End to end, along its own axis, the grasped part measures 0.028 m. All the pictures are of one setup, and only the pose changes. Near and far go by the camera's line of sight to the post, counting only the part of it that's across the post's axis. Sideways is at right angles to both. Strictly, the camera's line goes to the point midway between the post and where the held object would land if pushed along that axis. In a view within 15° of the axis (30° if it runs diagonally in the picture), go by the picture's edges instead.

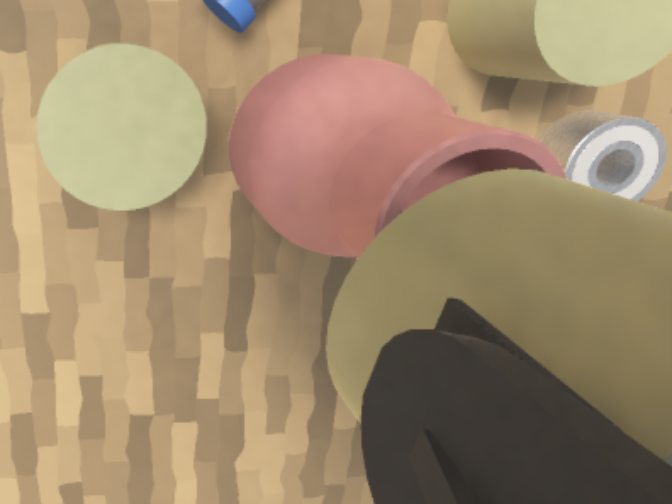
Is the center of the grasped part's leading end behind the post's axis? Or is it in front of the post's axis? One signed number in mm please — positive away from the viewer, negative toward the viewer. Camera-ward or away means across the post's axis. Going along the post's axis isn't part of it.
-12.3
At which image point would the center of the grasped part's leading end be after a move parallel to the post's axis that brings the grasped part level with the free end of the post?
[382, 246]

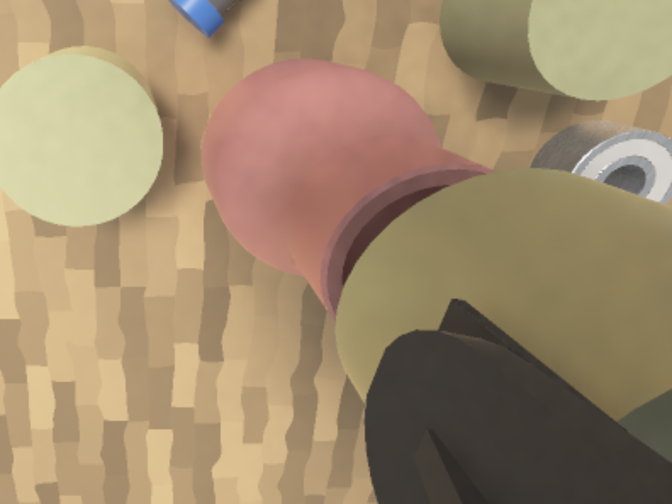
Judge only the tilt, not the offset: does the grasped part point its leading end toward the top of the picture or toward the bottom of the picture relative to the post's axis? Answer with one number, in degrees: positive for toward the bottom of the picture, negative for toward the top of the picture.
0.0
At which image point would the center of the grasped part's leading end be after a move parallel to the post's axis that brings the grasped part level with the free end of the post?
[433, 265]

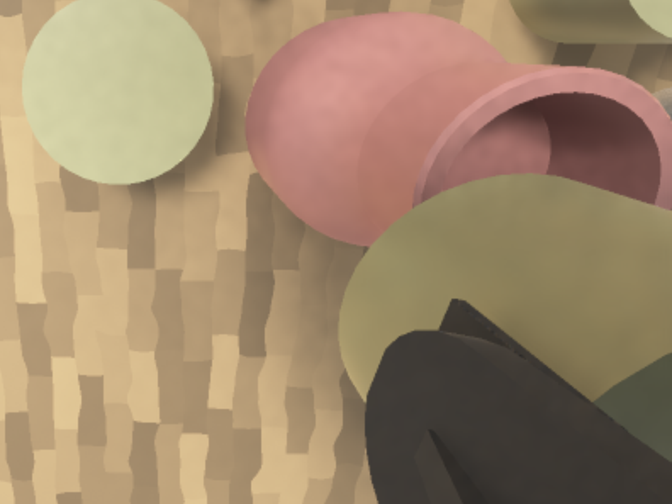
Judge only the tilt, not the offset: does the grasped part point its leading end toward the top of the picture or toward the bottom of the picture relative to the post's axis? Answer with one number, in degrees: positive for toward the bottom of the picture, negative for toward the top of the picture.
0.1
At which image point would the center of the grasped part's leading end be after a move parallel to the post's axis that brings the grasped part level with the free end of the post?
[466, 297]

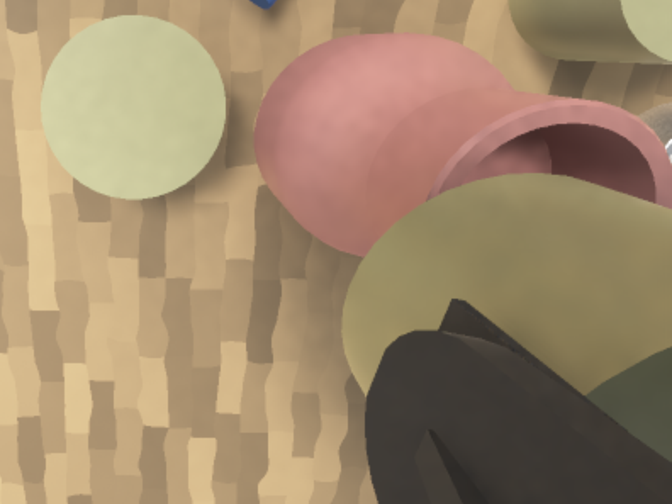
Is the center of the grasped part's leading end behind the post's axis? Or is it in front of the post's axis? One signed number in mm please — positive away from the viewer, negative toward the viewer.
-3.7
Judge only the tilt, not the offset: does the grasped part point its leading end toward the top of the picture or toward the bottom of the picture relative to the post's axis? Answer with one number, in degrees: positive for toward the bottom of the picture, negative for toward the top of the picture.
-1.2
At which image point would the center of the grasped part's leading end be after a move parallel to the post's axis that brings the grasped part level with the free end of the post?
[459, 287]

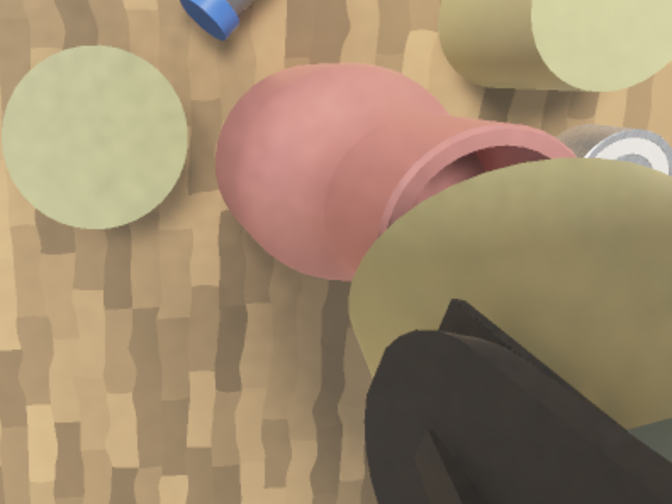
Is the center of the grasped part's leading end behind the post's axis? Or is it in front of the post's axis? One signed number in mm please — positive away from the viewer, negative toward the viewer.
-3.2
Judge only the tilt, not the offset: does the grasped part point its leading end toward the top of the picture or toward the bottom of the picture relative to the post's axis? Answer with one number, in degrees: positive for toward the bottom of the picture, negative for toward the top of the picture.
-20.1
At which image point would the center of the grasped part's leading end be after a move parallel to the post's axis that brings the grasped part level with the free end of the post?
[454, 260]

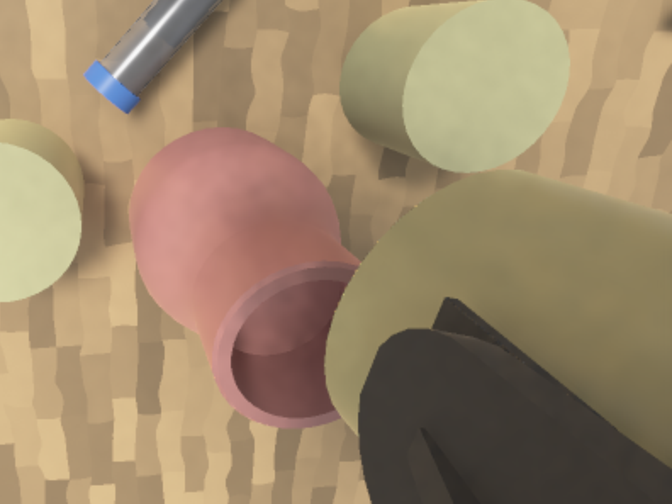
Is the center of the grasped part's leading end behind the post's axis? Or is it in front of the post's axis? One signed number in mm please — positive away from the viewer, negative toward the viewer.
-5.7
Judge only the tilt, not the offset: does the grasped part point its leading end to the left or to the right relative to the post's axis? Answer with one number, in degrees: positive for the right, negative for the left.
-6.8
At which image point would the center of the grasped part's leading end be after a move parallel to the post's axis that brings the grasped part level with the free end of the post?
[385, 260]

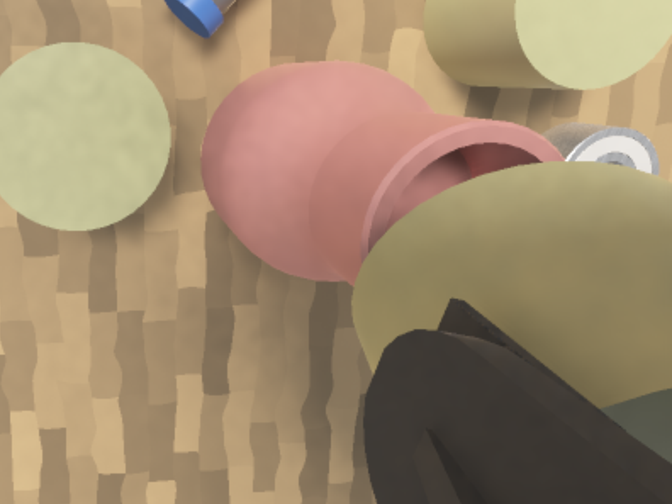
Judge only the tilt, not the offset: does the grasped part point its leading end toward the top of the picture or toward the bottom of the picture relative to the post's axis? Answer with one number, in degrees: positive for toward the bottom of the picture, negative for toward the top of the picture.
-18.8
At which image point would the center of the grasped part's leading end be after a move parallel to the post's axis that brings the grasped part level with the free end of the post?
[463, 269]

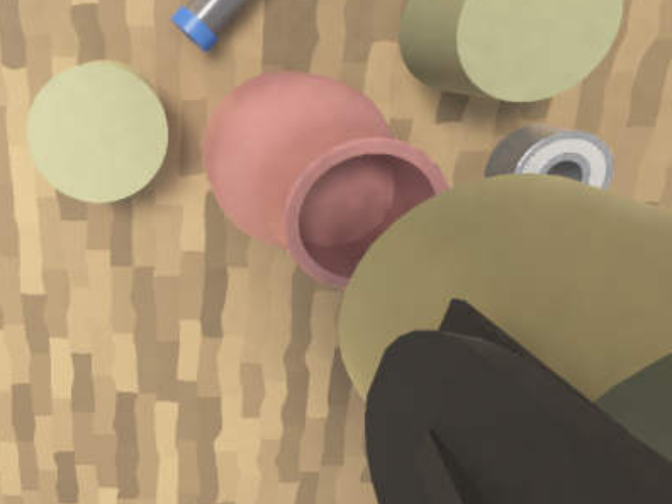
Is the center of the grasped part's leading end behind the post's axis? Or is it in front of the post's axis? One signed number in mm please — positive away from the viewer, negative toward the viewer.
0.0
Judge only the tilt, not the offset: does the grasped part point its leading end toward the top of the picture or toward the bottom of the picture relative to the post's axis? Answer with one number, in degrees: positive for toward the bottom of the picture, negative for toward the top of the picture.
0.0
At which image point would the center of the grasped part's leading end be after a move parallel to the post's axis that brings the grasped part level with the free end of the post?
[367, 218]
